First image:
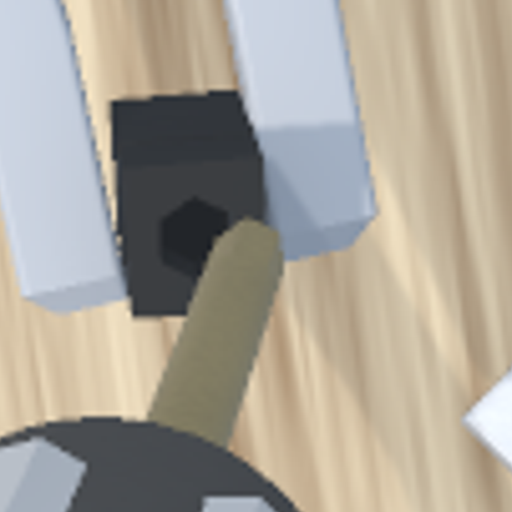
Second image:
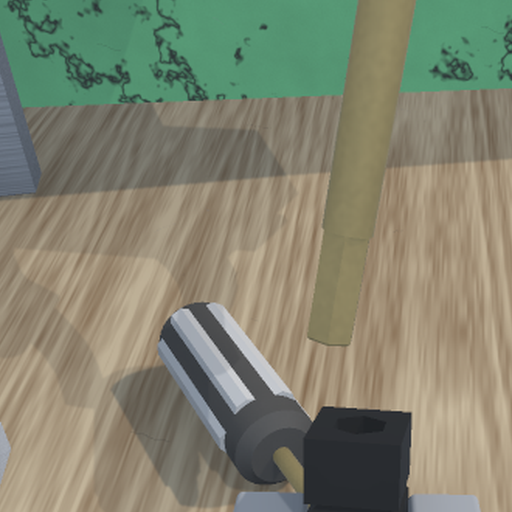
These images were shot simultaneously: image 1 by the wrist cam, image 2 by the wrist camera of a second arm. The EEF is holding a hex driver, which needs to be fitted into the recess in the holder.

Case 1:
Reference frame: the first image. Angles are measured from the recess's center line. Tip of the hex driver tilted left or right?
Right
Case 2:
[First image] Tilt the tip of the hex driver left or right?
Left
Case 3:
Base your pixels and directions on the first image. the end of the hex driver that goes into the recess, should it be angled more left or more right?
left
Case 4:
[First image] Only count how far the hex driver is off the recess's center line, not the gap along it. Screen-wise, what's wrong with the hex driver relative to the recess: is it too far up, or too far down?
It's too far up on the screen.
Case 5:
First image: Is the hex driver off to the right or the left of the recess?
It's off to the right.
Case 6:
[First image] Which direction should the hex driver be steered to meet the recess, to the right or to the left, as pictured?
It should be steered to the left.
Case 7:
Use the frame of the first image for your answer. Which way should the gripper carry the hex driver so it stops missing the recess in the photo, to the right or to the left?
It should carry it to the left.
